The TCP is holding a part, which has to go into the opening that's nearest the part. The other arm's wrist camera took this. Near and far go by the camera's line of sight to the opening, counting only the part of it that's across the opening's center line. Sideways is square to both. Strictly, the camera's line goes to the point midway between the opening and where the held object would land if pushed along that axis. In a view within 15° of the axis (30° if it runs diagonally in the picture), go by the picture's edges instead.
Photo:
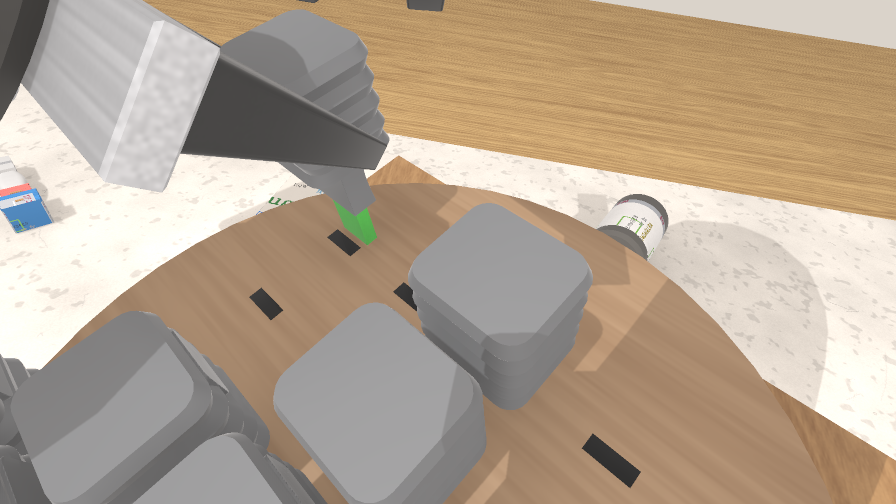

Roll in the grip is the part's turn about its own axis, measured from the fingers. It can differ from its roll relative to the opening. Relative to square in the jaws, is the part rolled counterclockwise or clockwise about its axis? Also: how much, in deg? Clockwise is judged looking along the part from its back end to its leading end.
0°
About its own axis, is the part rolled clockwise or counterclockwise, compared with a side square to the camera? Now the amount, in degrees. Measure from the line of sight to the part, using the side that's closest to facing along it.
24° counterclockwise
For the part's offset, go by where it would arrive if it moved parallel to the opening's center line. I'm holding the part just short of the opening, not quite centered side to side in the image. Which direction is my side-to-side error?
Rightward.
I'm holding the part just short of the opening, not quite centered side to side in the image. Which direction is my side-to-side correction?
Leftward.
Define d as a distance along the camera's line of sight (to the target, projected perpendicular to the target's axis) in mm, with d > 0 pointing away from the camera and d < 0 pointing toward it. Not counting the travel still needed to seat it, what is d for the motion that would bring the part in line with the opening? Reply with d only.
-1.0
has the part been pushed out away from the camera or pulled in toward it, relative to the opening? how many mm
pushed out away from the camera, 1.0 mm
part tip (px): (360, 233)
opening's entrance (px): (343, 242)
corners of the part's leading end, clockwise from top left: (345, 228), (354, 221), (376, 237), (367, 245)
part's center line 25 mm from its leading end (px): (339, 178)
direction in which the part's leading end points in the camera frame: [0.09, 0.59, 0.80]
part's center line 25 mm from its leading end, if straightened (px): (339, 178)
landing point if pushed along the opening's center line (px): (361, 233)
